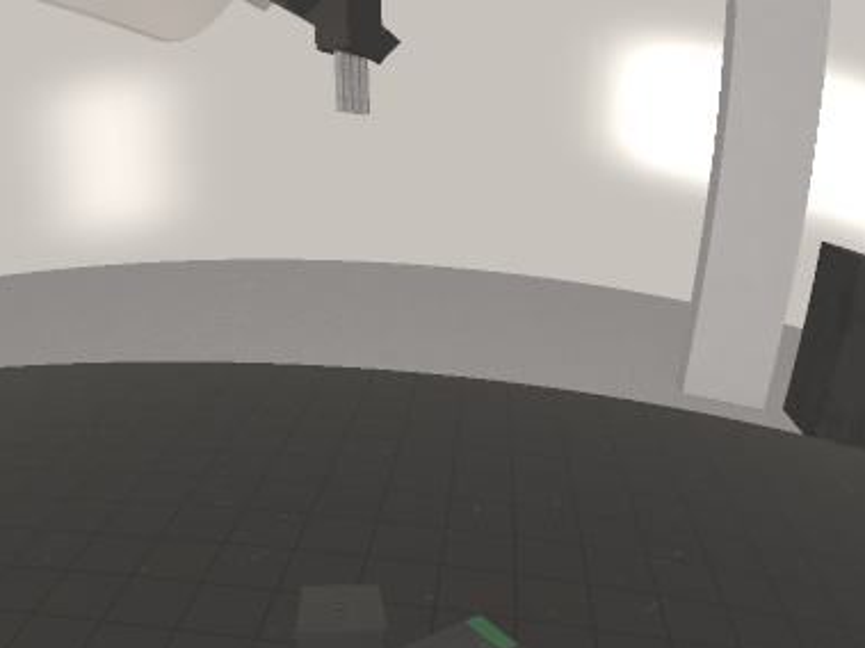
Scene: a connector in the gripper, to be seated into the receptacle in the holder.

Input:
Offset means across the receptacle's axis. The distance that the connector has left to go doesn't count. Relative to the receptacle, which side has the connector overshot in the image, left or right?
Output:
Right
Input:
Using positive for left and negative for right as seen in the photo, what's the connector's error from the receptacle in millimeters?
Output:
-2.7 mm
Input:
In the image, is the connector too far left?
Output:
No
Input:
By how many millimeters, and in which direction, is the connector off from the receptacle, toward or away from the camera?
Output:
2.7 mm away from the camera
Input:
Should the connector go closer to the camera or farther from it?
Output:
Closer
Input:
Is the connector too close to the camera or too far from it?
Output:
Too far
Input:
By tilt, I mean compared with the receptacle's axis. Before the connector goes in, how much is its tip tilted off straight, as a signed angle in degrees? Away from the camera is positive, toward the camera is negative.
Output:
+17°
